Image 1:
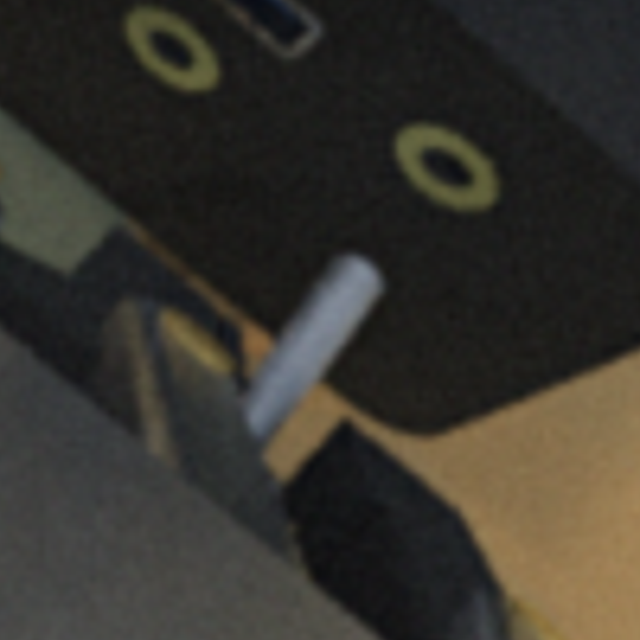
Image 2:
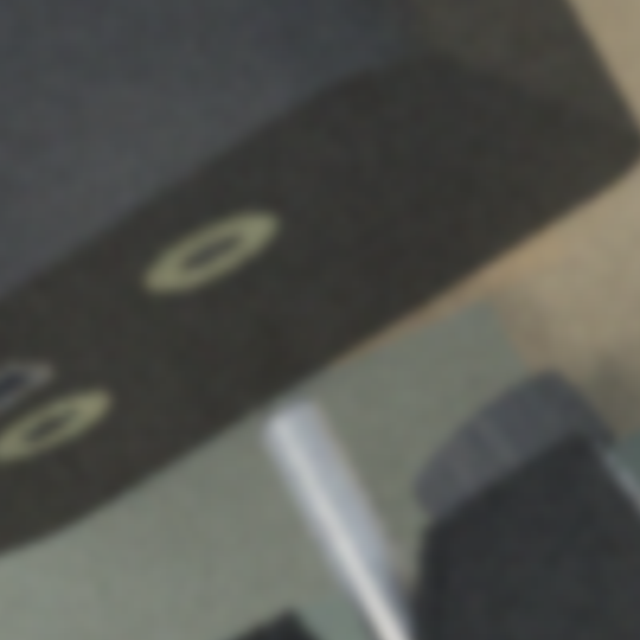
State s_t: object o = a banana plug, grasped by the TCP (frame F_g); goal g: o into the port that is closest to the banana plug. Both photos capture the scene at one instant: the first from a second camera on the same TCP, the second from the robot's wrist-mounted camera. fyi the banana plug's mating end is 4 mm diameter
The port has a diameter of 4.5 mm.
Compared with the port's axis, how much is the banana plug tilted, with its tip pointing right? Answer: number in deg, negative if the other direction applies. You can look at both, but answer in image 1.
0
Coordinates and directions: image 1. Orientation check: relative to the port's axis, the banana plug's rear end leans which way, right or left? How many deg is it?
0°
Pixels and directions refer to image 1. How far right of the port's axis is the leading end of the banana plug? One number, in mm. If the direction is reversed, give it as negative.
-1
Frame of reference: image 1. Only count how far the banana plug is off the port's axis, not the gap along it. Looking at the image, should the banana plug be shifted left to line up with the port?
No
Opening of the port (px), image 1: [446, 168]
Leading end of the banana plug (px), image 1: [362, 268]
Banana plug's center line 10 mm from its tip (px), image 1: [287, 371]
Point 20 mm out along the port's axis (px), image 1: [305, 368]
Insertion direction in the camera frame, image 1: [0.54, -0.74, 0.40]
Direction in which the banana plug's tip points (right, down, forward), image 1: [0.55, -0.75, 0.38]
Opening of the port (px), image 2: [210, 252]
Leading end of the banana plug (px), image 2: [285, 409]
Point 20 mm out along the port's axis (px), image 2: [360, 543]
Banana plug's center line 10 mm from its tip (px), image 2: [362, 556]
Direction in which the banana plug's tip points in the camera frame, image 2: [-0.48, -0.85, 0.21]
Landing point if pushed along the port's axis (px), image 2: [208, 259]
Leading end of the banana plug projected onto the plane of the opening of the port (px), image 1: [434, 166]
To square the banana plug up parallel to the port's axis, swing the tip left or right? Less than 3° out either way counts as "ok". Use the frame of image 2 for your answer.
ok
